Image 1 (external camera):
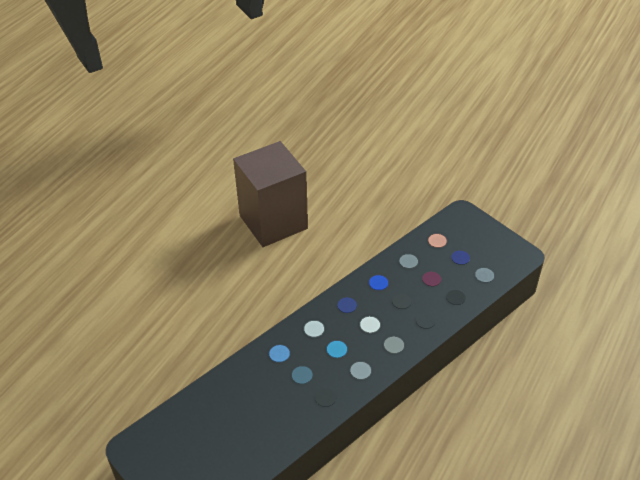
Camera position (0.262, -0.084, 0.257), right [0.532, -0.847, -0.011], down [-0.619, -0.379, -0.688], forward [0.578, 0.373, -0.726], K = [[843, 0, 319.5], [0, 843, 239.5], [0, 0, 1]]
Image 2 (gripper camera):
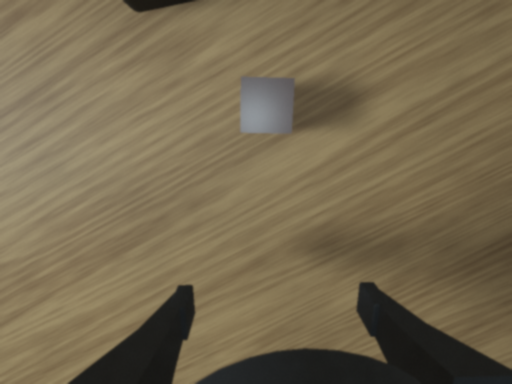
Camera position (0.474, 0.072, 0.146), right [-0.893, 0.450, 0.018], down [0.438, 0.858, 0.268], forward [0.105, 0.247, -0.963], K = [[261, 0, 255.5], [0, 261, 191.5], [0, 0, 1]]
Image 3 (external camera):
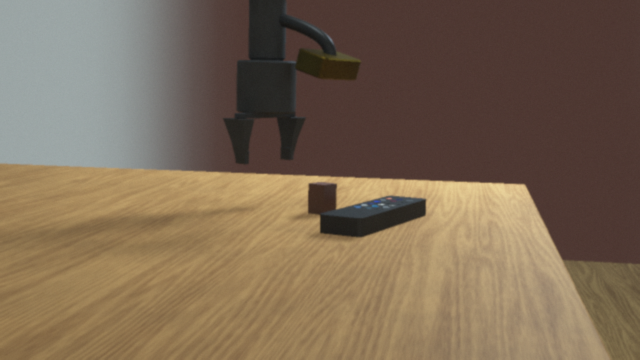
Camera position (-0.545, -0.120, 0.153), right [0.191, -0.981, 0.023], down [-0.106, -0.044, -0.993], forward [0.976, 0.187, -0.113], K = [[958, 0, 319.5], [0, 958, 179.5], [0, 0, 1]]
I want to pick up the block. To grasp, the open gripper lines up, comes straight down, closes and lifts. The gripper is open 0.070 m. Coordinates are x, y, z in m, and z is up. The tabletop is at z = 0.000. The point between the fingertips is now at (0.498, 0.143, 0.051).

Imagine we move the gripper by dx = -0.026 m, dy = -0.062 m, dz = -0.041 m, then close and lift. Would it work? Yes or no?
Yes
